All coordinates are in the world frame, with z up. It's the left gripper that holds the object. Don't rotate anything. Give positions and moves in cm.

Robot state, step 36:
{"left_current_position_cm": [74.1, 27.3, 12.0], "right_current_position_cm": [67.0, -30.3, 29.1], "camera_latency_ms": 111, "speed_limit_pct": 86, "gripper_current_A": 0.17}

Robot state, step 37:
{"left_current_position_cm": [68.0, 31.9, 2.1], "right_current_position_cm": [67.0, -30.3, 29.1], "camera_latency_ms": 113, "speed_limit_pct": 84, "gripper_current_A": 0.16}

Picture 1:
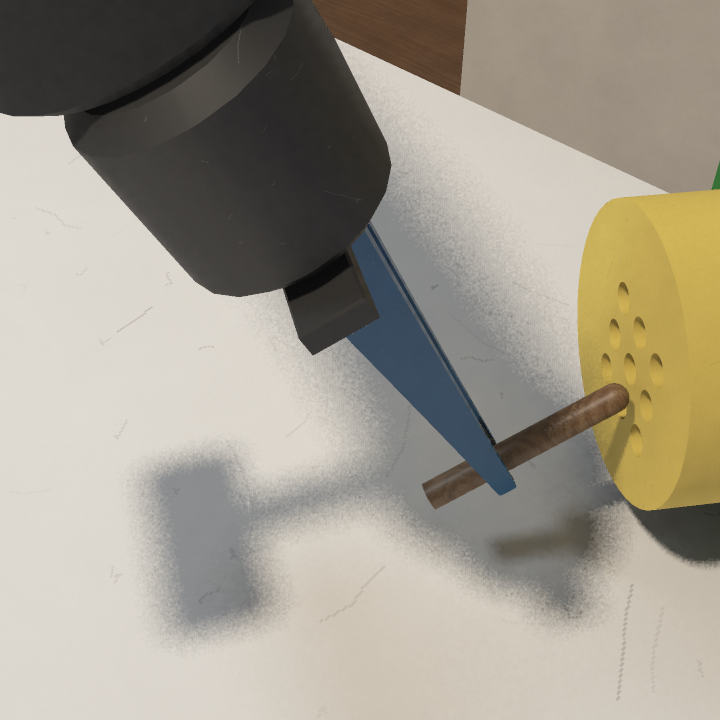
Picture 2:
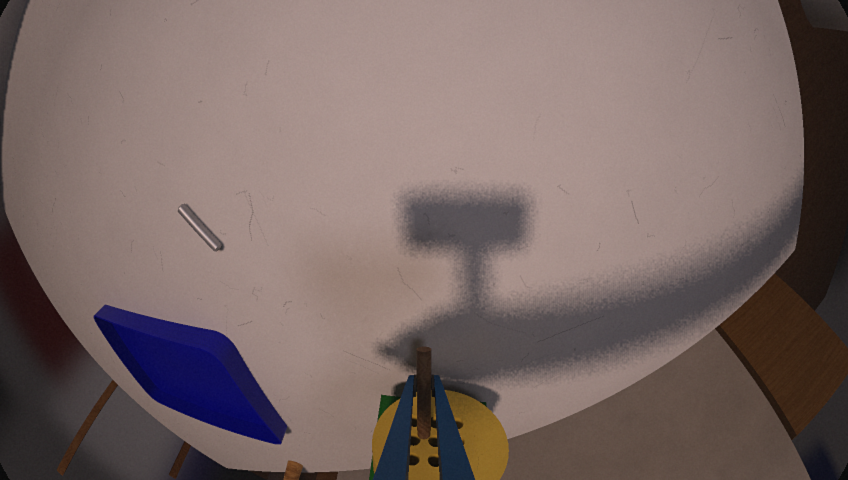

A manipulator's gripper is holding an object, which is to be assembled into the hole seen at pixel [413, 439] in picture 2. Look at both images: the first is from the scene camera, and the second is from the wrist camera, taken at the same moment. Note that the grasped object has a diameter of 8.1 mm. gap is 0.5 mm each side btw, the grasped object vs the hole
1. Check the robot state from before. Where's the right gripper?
[67.0, -30.3, 29.1]
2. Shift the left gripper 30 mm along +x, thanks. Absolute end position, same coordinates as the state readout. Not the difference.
[71.0, 31.9, 2.1]
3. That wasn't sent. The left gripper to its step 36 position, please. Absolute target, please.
[74.1, 27.3, 12.0]
